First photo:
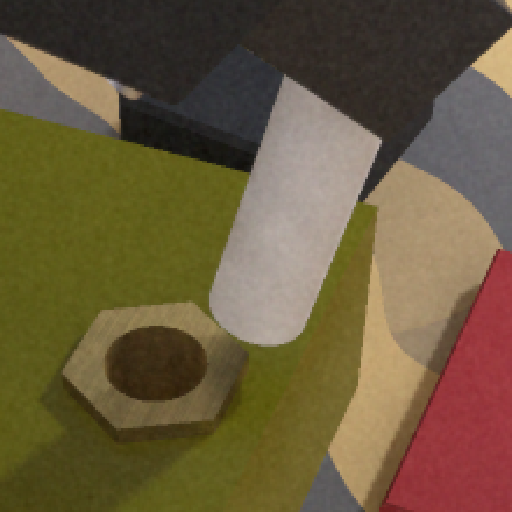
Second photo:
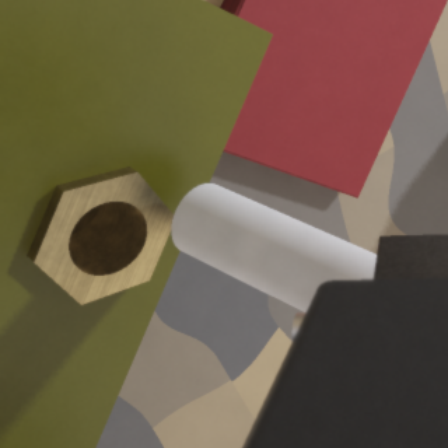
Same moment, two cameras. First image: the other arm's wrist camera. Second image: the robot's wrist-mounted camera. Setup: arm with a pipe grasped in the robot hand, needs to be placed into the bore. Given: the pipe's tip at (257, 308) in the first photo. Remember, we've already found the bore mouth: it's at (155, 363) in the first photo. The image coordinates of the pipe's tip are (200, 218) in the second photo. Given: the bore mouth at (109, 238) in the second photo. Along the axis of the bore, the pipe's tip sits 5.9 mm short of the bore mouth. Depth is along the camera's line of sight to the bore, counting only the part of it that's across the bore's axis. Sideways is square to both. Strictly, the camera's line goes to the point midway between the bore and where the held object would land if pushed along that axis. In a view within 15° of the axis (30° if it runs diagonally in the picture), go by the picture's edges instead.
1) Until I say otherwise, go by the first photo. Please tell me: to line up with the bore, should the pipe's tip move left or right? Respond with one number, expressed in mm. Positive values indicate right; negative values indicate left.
-12.4
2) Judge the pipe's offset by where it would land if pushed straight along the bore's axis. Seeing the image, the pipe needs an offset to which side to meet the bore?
The left
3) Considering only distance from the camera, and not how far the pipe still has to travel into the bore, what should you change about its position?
Move it closer to the camera
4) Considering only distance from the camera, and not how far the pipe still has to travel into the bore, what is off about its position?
It is too far from the camera
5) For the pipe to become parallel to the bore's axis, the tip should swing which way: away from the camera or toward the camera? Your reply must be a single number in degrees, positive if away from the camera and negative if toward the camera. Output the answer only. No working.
-1
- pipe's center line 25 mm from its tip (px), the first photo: (316, 152)
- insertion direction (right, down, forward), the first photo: [0.03, 0.67, 0.74]
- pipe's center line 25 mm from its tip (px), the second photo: (319, 273)
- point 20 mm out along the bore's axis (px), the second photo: (173, 291)
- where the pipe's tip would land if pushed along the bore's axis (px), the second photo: (182, 205)
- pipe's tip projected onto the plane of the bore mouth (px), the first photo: (256, 341)
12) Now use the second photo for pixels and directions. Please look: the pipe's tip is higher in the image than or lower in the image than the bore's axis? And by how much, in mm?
higher, 11.1 mm
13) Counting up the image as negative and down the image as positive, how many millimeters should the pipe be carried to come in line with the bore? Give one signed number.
+11.1 mm
